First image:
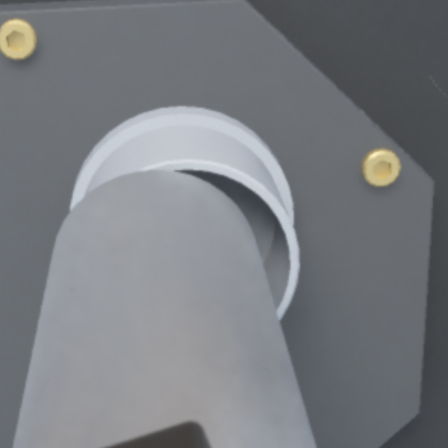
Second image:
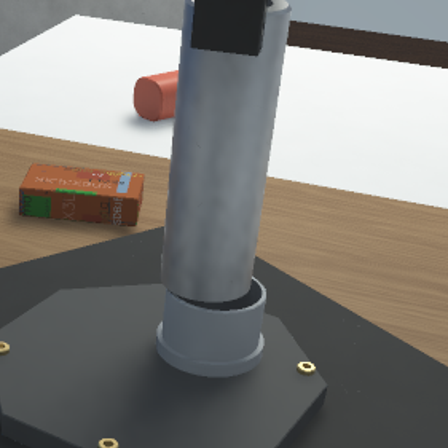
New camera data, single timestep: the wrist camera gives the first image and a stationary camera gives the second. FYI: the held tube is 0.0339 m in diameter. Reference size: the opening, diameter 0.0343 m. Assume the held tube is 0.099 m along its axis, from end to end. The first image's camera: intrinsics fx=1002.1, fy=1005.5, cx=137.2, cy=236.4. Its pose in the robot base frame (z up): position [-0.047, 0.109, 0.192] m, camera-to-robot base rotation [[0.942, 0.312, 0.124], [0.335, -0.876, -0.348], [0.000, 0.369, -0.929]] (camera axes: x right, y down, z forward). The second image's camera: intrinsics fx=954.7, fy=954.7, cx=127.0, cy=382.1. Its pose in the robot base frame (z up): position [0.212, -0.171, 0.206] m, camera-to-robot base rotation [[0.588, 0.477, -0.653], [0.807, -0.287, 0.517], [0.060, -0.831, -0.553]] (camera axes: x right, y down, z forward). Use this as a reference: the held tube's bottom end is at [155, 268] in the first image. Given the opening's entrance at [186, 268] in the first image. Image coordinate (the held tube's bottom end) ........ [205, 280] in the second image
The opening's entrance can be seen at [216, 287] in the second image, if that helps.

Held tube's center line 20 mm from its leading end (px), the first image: [157, 324]
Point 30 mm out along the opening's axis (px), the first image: [196, 356]
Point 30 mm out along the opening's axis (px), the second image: [225, 213]
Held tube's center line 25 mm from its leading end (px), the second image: [212, 218]
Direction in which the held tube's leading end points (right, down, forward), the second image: [-0.06, 0.83, 0.55]
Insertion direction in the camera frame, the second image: [-0.06, 0.83, 0.55]
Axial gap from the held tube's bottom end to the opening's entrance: 1.3 mm
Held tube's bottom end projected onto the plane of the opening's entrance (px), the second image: [205, 283]
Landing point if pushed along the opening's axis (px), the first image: [155, 265]
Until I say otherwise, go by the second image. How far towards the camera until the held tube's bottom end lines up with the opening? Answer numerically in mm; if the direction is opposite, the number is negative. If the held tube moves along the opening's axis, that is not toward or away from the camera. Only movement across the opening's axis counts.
+2.8
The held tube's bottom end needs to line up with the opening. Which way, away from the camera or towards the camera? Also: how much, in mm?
2.8 mm towards
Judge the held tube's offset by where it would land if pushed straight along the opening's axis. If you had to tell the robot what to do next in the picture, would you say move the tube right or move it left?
I'd say move it right.
